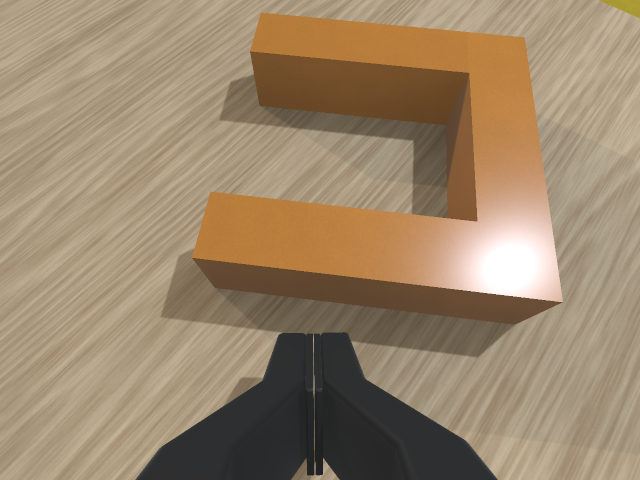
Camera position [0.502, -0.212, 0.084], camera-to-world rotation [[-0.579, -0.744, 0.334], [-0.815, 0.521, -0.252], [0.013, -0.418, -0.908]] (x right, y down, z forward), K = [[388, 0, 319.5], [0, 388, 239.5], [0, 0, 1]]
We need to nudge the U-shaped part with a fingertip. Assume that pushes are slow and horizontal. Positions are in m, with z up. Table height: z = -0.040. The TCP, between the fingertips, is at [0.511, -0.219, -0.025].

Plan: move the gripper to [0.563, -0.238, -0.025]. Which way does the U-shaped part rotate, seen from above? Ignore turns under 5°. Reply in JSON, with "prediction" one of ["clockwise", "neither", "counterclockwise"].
{"prediction": "clockwise"}

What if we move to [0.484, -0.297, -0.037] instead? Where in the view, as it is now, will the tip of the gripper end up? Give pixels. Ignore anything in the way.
[558, 300]

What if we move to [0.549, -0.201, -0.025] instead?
[188, 294]
